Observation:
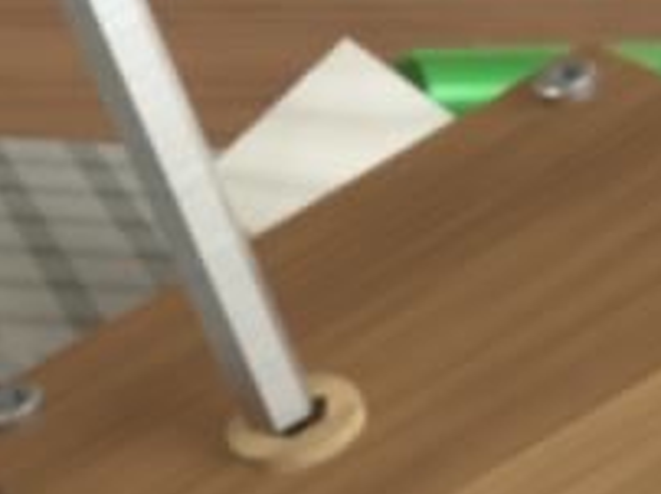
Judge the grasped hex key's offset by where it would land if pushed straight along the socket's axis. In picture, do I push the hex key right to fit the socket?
Yes
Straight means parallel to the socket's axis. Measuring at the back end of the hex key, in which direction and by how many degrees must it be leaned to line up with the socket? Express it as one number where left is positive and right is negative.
-2°
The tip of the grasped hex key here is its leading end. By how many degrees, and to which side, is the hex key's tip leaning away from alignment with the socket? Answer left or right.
2 degrees, right
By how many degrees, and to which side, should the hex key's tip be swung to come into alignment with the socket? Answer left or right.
2 degrees, left
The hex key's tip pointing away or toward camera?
toward
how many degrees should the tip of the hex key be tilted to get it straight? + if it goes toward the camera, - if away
-7°
